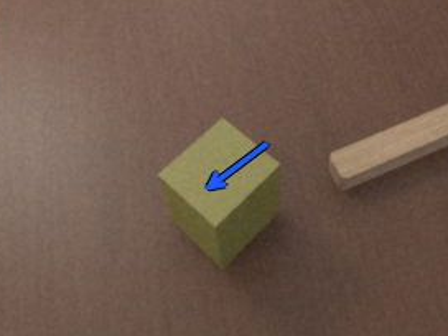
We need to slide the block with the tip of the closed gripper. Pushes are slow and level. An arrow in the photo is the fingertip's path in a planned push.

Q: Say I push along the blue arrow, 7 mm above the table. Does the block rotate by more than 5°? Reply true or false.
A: true
